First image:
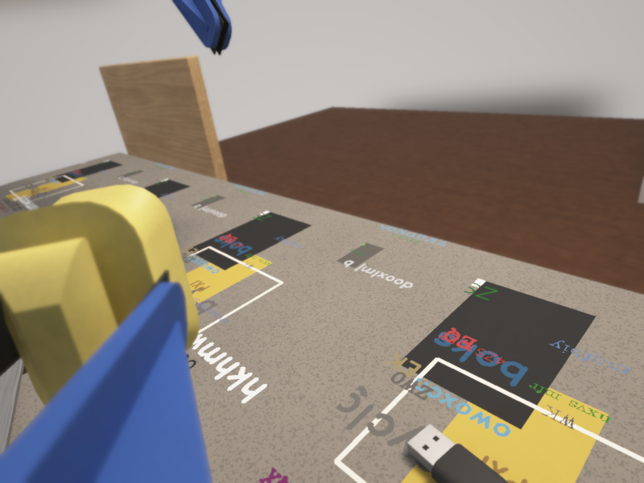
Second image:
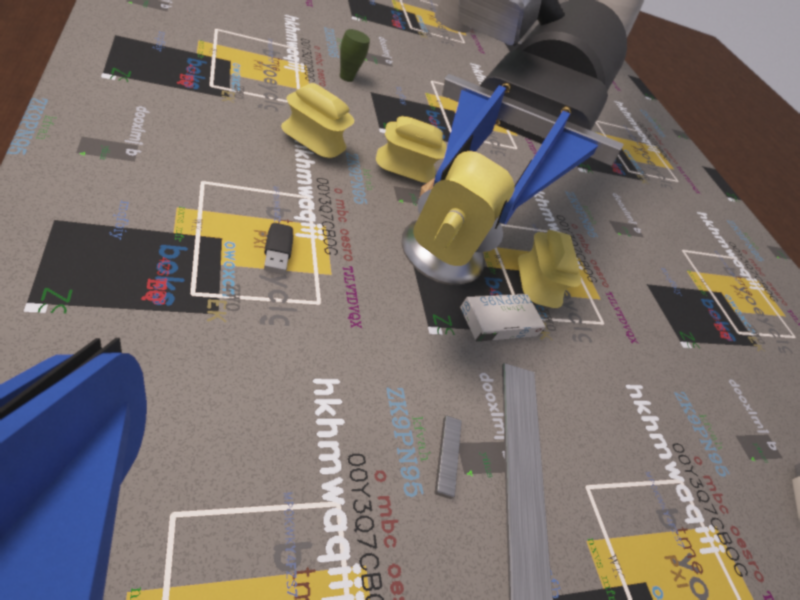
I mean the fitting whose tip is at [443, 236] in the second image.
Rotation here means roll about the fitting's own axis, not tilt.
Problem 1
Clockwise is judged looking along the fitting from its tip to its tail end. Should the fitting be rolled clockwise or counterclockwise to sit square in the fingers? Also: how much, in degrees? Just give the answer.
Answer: 11 degrees counterclockwise

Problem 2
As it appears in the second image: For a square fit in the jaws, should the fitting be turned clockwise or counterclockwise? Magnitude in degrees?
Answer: 11 degrees counterclockwise

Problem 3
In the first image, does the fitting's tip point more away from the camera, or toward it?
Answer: away

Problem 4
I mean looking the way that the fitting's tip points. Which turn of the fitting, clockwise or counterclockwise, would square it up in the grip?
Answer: clockwise

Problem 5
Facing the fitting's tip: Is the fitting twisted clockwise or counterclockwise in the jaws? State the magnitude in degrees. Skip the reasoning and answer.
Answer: 11 degrees clockwise
